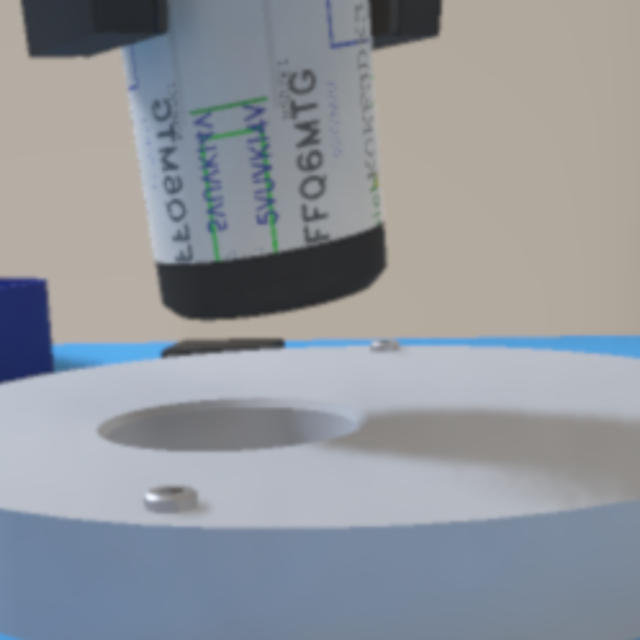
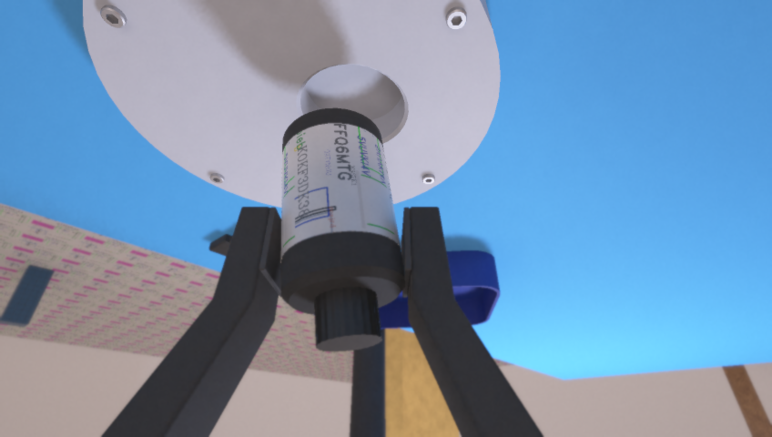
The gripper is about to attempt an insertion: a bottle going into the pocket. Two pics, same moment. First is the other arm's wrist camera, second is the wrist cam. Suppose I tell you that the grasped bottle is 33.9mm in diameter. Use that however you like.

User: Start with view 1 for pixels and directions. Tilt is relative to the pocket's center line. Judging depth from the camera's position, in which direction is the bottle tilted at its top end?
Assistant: Toward the camera's position
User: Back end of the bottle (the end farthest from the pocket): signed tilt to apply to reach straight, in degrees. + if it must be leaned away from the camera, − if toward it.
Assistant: 4°
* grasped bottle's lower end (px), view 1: [273, 296]
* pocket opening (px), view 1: [230, 422]
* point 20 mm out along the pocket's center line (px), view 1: [226, 290]
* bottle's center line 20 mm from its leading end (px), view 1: [257, 155]
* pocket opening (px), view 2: [352, 111]
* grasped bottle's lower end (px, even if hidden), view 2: [332, 141]
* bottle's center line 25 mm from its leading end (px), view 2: [337, 201]
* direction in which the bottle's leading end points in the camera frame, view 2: [-0.13, -0.85, 0.50]
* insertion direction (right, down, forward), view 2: [0.00, -0.86, 0.51]
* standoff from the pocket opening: 19 mm
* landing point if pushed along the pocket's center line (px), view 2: [336, 103]
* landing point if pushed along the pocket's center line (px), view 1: [275, 420]
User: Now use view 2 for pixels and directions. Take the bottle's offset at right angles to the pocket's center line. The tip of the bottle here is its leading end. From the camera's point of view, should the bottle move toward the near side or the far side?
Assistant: Toward the far side.
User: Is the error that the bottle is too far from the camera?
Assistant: No
